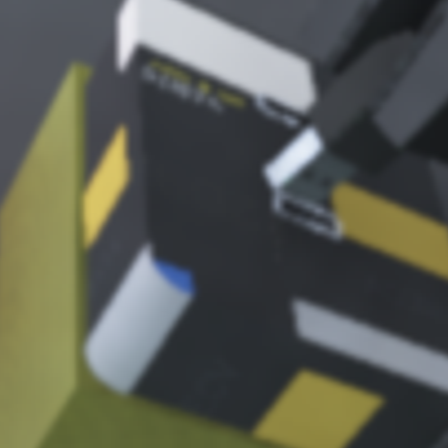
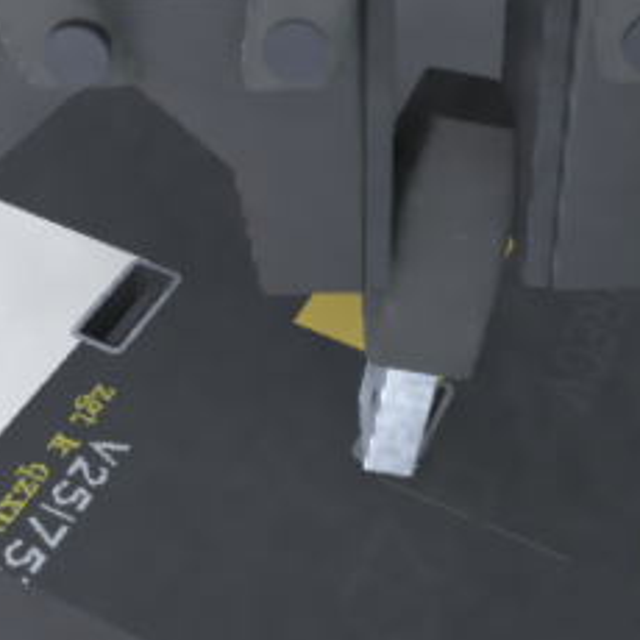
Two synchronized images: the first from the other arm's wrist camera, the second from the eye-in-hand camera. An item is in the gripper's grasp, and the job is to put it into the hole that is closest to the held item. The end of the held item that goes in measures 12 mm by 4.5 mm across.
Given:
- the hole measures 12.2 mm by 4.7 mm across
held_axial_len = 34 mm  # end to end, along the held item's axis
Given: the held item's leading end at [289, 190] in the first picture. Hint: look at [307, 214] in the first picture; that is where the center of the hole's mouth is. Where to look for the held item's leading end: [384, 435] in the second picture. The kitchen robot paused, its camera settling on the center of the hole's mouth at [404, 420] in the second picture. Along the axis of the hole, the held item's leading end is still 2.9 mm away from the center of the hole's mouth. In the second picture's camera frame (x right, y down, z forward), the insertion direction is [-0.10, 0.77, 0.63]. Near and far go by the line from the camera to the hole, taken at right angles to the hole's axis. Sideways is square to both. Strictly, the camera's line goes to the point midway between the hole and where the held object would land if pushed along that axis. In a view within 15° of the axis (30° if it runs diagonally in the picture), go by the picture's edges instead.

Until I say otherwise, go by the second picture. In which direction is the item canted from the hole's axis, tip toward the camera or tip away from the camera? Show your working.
If it were straight, the item would be seen about 41° from end-on
It's seen about 56° from end-on
Its back end leans 56 - 41 = 15° away from the camera, so its tip points toward the camera
Answer: toward

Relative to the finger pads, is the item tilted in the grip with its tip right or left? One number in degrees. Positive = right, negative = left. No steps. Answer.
-12

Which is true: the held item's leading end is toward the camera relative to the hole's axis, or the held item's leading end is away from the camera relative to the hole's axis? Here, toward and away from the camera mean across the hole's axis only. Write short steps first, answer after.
The second picture: tip at [384, 435], hole at [404, 420]
The first picture: tip at [289, 190], hole at [307, 214]
Let g be the gap along the axis, d the offset away from the second picture's camera, and s the offset to the right in the second picture
s ≈ -1.5 mm
In the second picture it looks -1.8 mm out along the axis: 0.67 g + 0.74 d + 0.01 s = -1.8
In the first picture it looks -5.0 mm across the axis (right is positive): 0.78 d + 0.63 s = -5.0
Solving: g = 3.1 mm, d = -5.2 mm
Answer: toward

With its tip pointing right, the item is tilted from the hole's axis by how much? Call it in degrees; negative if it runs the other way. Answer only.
-2

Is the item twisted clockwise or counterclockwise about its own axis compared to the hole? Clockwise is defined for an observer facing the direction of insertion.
counterclockwise

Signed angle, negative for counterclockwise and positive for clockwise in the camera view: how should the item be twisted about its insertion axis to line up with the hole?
22°

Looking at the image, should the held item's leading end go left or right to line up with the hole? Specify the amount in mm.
1.5 mm right

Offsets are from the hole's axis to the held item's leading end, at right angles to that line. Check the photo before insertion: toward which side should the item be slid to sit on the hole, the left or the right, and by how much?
The right, 1.5 mm
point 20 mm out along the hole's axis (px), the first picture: [368, 128]
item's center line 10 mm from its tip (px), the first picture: [330, 152]
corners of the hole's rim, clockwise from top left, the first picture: [276, 194], [334, 218], [337, 234], [279, 210]
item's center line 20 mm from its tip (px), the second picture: [431, 246]
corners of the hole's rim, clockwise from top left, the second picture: [404, 370], [448, 388], [404, 473], [358, 453]
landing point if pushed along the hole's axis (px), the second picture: [379, 456]
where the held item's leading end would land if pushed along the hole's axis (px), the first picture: [281, 202]

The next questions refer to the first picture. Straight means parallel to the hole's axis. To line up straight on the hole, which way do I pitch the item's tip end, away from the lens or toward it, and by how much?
Away from the lens, 8°
